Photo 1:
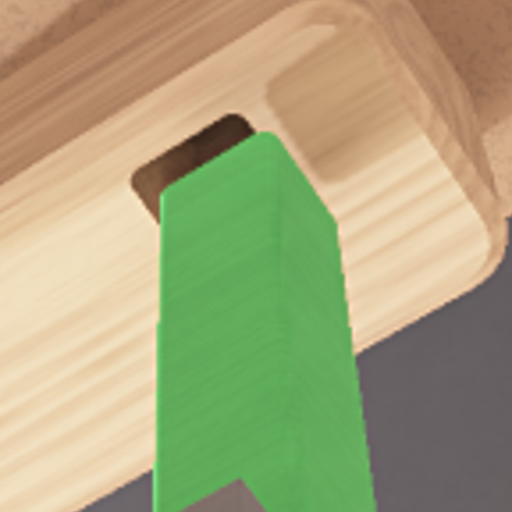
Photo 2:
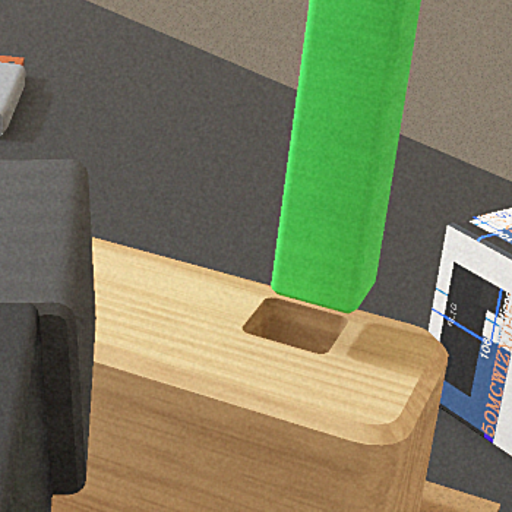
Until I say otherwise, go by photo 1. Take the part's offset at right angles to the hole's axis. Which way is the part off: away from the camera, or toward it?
toward

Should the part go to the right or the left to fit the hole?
It should go to the left.
